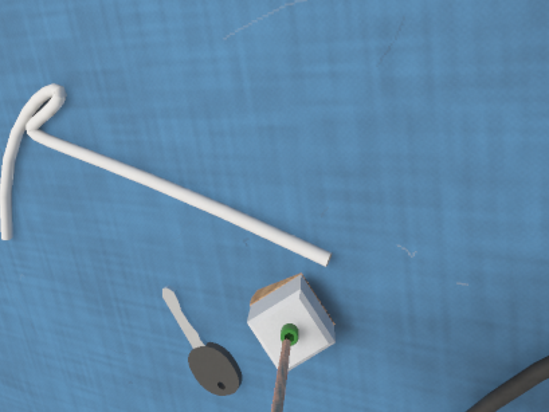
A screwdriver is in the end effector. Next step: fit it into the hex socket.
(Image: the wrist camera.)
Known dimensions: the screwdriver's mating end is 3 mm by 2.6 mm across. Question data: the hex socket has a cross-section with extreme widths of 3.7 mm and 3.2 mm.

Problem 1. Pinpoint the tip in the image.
(286, 343)

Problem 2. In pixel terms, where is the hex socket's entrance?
(289, 337)

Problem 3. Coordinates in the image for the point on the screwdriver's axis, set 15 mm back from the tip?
(282, 370)

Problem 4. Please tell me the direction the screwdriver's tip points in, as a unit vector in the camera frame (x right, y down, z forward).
[0.08, -0.04, 1.00]

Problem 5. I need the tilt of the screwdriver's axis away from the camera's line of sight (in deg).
29

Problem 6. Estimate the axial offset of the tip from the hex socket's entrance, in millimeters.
7.3

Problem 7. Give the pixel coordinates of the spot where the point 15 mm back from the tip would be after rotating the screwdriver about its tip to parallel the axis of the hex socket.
(284, 370)

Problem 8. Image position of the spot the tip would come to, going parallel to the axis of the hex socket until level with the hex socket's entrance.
(287, 331)

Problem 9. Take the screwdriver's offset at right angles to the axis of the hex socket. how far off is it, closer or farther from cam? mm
closer, 2.2 mm

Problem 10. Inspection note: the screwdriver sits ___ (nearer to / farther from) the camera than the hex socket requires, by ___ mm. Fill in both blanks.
Nearer to, 2.2 mm

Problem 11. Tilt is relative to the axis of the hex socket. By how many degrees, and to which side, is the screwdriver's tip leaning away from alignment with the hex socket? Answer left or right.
2 degrees, right

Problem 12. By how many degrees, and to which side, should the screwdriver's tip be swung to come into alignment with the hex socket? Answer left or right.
2 degrees, left

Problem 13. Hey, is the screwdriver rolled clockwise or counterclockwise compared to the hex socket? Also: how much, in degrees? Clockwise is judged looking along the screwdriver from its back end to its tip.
Unclear from this view: probably between 26° clockwise and 10° counterclockwise. I'd look again from closer, or from another side.
